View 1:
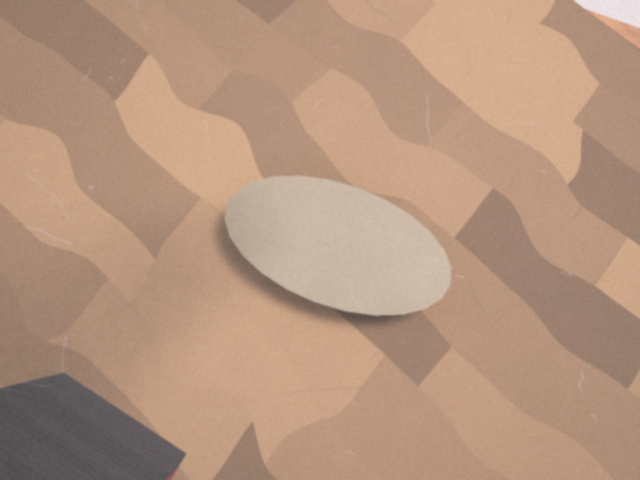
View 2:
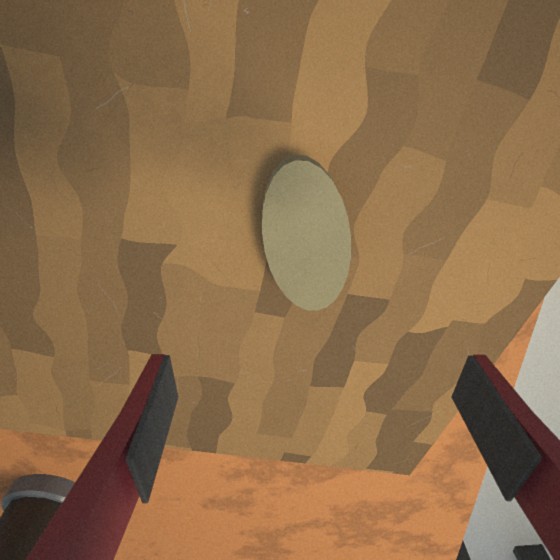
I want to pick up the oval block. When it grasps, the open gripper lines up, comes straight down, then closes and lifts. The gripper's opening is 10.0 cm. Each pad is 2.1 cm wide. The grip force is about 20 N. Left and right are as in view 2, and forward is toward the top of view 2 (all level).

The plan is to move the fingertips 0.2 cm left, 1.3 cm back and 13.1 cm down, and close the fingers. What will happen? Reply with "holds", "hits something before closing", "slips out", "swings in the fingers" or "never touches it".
holds

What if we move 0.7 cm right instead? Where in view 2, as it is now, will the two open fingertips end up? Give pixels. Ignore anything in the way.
(196, 376) and (479, 376)
